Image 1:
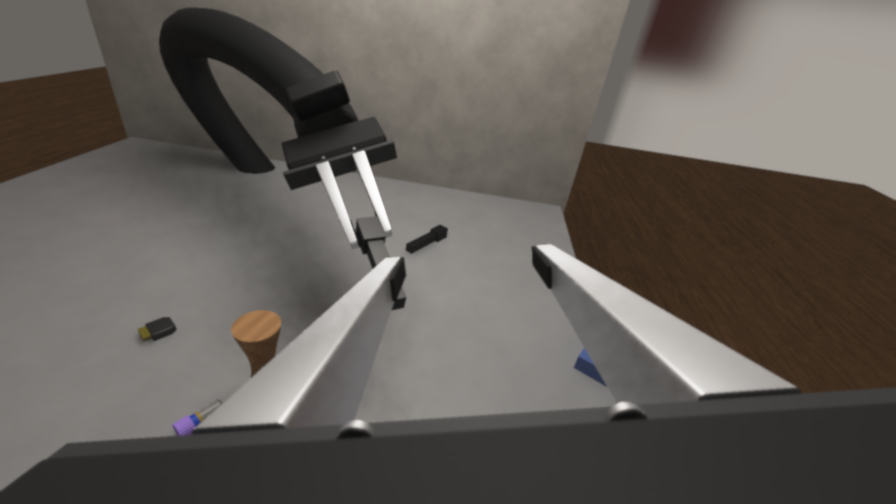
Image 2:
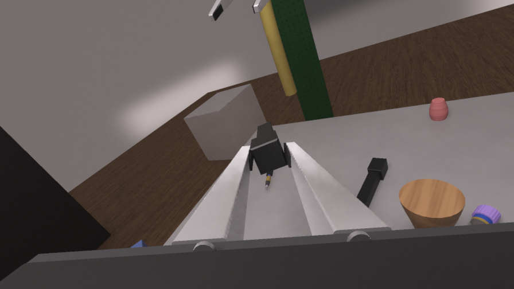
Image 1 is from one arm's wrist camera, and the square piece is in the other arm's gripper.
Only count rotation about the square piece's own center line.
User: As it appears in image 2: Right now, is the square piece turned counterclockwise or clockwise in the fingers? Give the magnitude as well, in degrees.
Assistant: counterclockwise, 17°
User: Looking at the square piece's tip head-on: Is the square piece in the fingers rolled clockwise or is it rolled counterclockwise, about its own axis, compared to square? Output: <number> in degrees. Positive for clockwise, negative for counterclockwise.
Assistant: 17
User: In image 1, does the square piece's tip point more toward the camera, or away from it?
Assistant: toward
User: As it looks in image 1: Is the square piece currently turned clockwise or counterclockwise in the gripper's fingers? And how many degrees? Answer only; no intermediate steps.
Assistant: clockwise, 17°
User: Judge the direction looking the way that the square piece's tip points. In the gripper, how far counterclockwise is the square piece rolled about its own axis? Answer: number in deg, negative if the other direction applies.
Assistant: 17
